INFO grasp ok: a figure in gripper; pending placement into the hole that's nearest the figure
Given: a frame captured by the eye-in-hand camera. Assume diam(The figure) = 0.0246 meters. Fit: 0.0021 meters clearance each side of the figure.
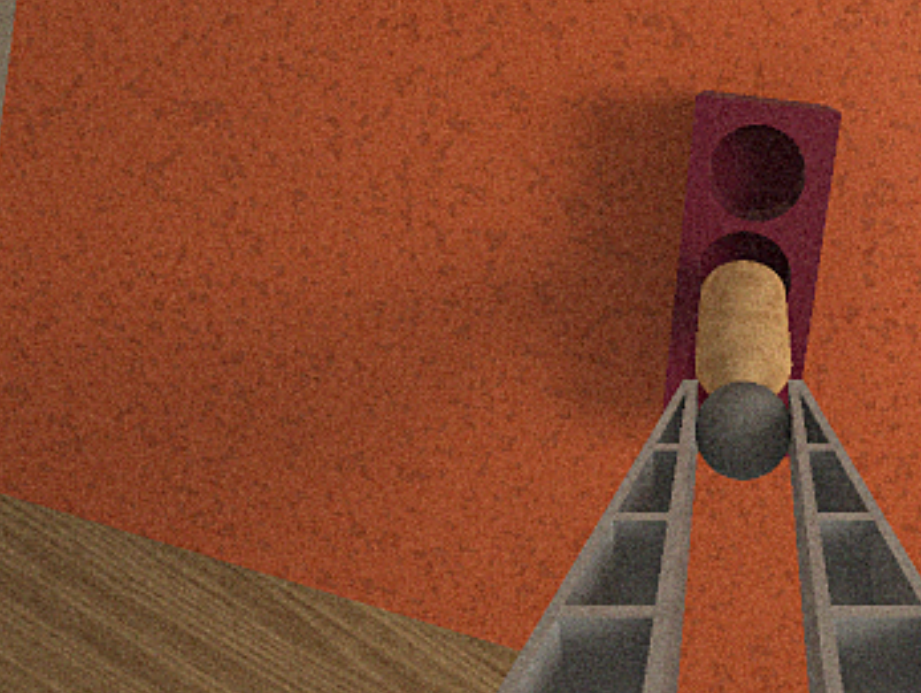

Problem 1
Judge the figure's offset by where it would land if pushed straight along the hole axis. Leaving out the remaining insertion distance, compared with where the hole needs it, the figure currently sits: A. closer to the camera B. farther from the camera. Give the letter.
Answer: B

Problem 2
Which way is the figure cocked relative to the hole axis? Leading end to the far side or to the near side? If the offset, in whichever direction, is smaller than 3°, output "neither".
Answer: Near side

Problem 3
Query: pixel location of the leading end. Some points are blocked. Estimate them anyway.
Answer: [743, 296]

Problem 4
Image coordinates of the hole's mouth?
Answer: [743, 277]

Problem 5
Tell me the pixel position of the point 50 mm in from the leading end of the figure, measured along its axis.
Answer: [743, 411]

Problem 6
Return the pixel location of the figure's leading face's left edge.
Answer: [702, 294]

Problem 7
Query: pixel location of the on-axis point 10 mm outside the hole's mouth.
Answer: [743, 286]

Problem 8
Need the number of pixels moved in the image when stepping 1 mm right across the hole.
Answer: 3.3

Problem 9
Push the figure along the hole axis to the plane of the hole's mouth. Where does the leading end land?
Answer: [743, 285]

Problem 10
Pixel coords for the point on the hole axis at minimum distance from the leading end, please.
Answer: [743, 288]
